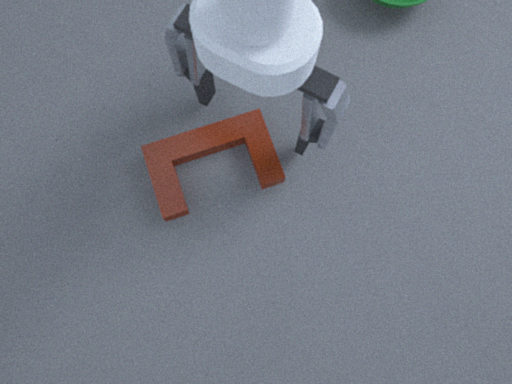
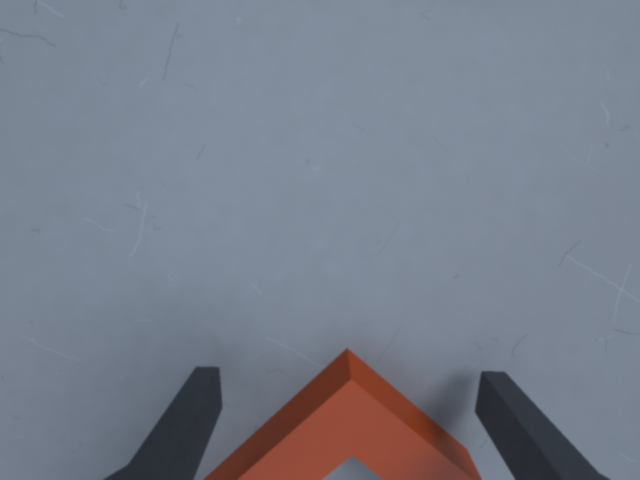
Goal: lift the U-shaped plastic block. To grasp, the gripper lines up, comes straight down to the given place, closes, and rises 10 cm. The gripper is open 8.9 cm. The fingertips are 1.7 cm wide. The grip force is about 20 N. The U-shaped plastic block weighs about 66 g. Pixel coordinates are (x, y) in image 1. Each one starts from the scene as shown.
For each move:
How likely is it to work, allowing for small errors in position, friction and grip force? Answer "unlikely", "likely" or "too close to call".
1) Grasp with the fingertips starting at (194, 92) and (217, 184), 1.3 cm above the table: too close to call
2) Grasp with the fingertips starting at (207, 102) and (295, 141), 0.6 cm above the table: unlikely
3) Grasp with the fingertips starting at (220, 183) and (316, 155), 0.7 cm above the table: likely
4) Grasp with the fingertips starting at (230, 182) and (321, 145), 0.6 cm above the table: likely
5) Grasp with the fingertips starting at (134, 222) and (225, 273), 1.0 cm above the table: unlikely
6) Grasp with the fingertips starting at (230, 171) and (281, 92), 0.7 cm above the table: likely
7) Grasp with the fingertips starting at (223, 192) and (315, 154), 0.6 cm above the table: likely
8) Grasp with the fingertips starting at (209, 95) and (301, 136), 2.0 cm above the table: unlikely
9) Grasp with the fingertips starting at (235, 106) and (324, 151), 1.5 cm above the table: unlikely
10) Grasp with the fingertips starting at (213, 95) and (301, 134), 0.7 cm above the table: unlikely
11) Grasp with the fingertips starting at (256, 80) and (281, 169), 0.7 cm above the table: unlikely
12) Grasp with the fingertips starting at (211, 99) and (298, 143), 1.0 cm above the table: unlikely
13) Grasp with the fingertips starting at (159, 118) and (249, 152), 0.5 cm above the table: unlikely
